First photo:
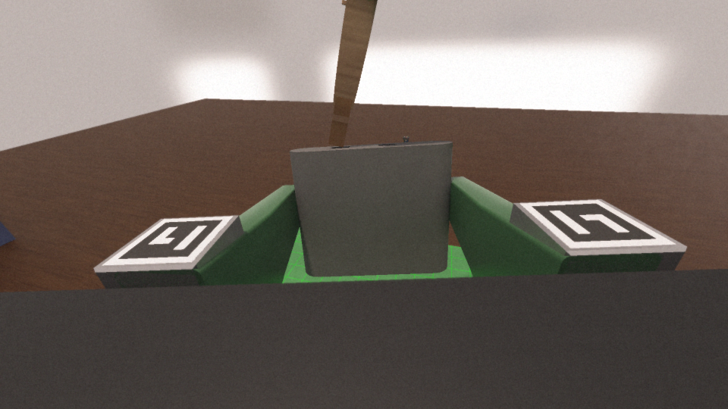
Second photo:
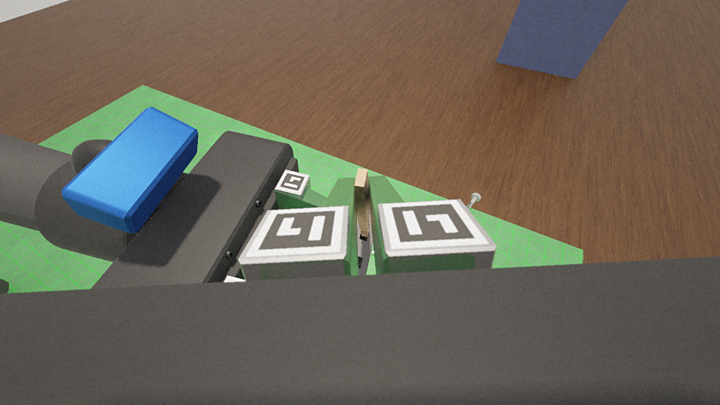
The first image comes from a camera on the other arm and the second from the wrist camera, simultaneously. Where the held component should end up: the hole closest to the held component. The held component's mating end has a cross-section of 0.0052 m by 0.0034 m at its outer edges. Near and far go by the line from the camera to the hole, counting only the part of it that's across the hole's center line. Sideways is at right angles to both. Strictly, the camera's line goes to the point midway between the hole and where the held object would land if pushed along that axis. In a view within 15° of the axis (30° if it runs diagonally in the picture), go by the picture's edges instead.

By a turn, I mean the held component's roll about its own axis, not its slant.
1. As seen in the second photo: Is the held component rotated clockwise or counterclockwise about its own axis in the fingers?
clockwise

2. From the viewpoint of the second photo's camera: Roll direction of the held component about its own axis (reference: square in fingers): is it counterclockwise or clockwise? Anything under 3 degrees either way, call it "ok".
clockwise

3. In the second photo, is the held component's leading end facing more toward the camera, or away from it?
away
